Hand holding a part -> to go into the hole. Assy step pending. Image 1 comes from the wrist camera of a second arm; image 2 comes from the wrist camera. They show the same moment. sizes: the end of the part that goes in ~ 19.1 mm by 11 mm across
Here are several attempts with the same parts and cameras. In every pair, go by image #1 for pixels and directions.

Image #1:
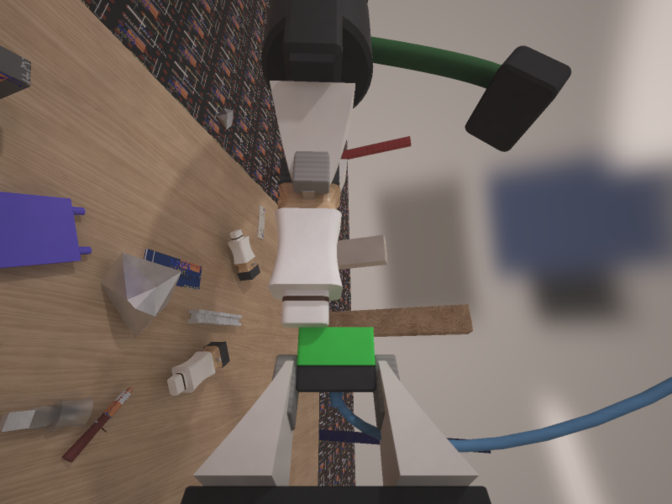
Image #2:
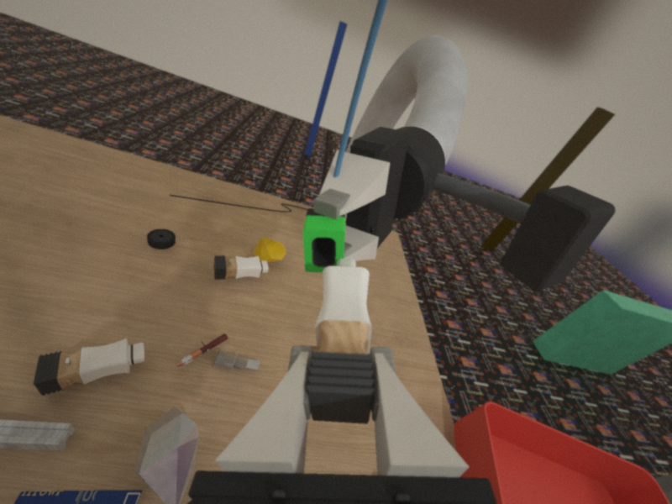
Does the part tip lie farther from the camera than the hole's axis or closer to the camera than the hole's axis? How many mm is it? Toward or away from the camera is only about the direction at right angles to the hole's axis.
closer, 13 mm

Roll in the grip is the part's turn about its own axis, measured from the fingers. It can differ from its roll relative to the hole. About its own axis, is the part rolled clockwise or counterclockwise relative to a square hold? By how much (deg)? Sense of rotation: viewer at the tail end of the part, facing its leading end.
0°

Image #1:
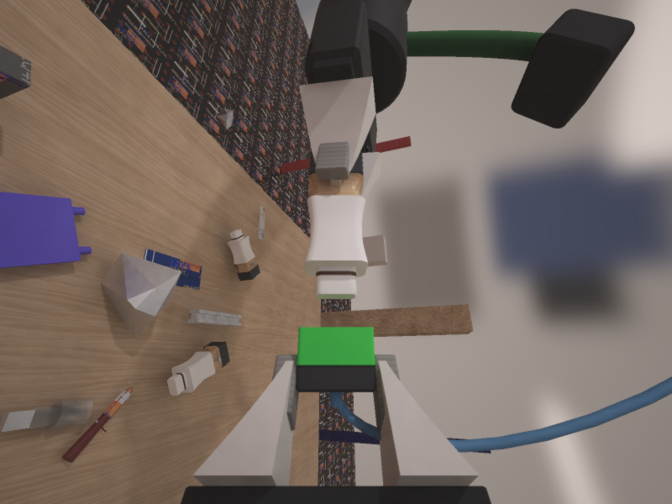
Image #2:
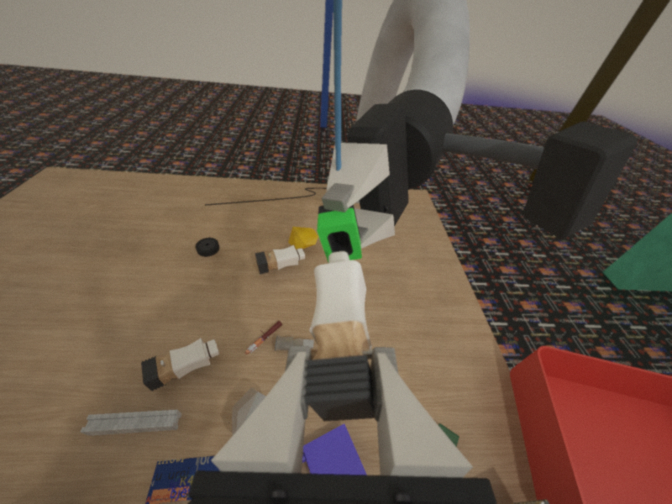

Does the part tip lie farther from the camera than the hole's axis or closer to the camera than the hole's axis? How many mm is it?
0 mm

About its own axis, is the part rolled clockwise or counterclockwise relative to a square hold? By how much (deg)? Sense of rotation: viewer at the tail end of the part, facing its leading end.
counterclockwise, 12°

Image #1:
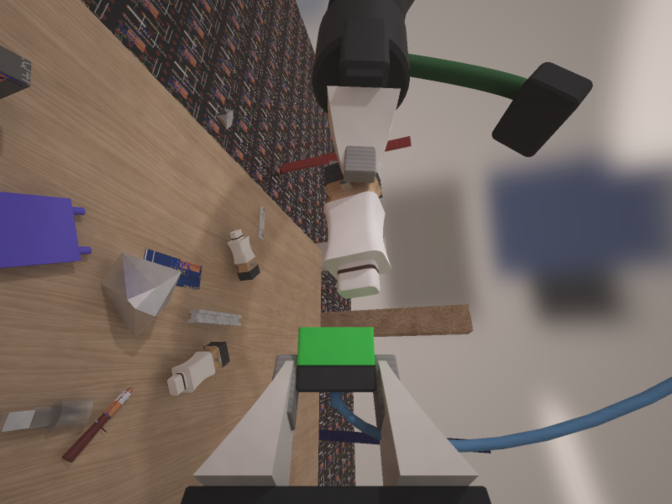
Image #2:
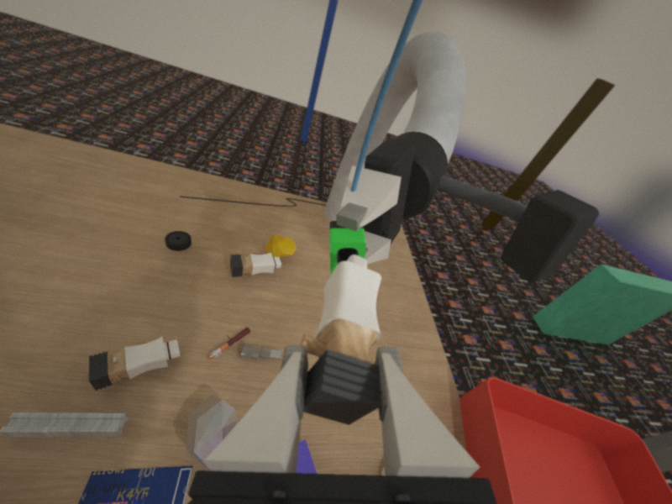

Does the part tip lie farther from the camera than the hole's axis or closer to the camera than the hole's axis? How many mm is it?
closer, 2 mm

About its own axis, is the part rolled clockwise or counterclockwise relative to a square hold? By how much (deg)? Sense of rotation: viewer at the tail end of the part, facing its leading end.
clockwise, 23°

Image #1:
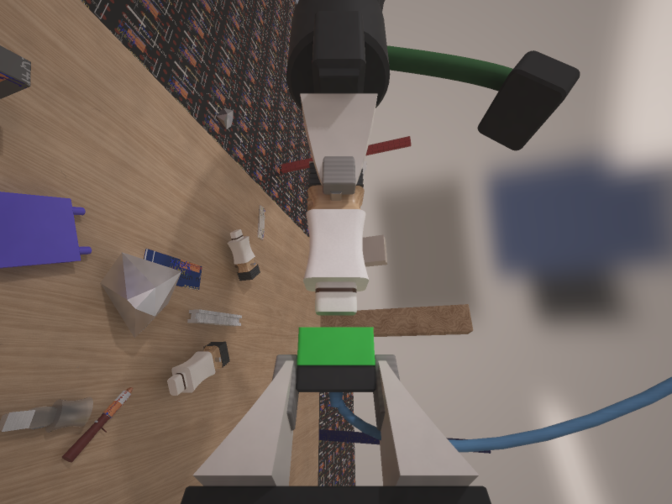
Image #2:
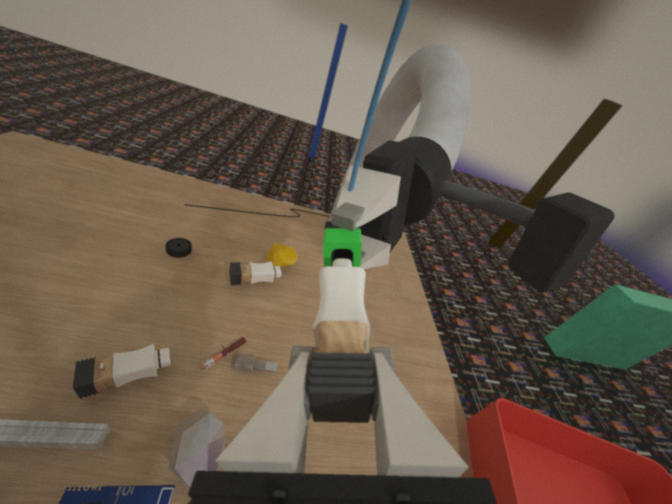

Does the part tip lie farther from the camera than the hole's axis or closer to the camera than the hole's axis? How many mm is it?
0 mm

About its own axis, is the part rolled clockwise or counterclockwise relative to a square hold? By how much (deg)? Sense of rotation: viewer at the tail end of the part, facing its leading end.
0°
